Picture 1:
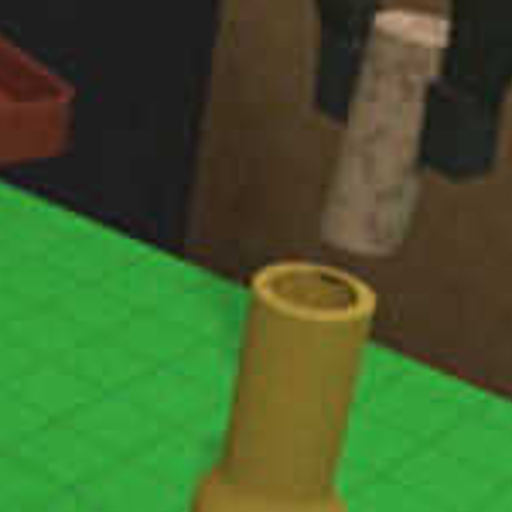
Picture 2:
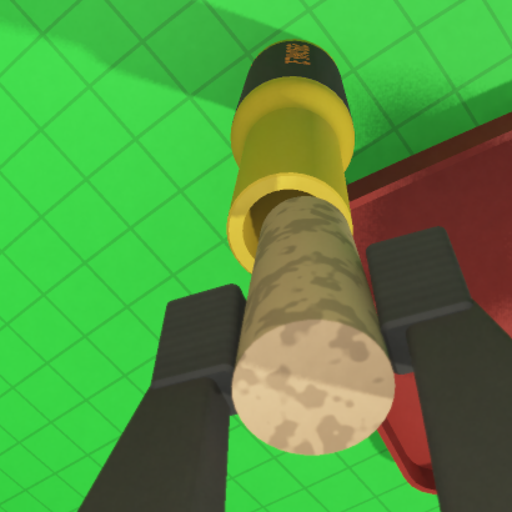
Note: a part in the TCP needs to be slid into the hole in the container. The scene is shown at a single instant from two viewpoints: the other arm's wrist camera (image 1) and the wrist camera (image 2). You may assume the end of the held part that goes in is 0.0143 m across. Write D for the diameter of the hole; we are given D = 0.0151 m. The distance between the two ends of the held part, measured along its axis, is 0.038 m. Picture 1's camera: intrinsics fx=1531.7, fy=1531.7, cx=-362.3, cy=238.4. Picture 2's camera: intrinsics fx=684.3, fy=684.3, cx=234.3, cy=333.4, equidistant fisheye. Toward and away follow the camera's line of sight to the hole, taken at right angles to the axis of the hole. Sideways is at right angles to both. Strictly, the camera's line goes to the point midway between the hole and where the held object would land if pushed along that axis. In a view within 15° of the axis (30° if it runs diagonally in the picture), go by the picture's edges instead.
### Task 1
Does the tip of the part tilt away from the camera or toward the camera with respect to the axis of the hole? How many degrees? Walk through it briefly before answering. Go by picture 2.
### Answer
If it were straight, the part would be seen about 26° from end-on
It's seen about 22° from end-on
Its back end leans 26 - 22 = 4° toward the camera, so its tip points away from the camera
Answer: away, 4 degrees
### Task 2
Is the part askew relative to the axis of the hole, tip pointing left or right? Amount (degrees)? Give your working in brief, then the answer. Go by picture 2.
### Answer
Tip at (305, 239)
30 mm back along its center line: (311, 347)
If it were straight, that would be at (306, 366)
The difference has a component of 4.8 px right
At about 9.62 px/mm, that's 4.8 / 9.62 = 0.5 mm
Its back end leans asin(0.5 / 30) = 1° that way, so its tip points left
Answer: left, 1 degree
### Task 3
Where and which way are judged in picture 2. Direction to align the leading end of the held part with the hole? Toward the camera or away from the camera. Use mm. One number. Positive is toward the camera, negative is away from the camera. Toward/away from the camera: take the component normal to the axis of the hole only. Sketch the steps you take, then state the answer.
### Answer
Picture 2: tip at (305, 239), hole at (289, 232)
Picture 1: tip at (358, 236), hole at (313, 290)
Let g be the gap along the axis, d the offset away from picture 2's camera, and s the offset to the right in picture 2
s ≈ 2.4 mm
In picture 2 it looks 0.9 mm out along the axis: 0.43 g + 0.9 d - 0.02 s = 0.9
In picture 1 it looks 10.5 mm out along the axis: 0.89 g - 0.2 d - 0.41 s = 10.5
Solving: g = 11.9 mm, d = -4.6 mm
Answer: -4.6
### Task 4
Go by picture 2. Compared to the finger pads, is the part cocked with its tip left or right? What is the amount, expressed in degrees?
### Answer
left, 2 degrees
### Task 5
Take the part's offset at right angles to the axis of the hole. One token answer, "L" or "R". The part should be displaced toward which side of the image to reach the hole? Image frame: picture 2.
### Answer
L
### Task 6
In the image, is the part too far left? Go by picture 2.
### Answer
No
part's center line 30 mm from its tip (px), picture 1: (409, 75)
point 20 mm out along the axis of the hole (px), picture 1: (334, 188)
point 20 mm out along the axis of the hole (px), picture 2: (286, 296)
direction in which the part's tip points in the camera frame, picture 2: [0.07, -0.49, 0.87]
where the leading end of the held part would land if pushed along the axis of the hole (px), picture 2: (305, 206)
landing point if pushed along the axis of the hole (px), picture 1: (345, 296)
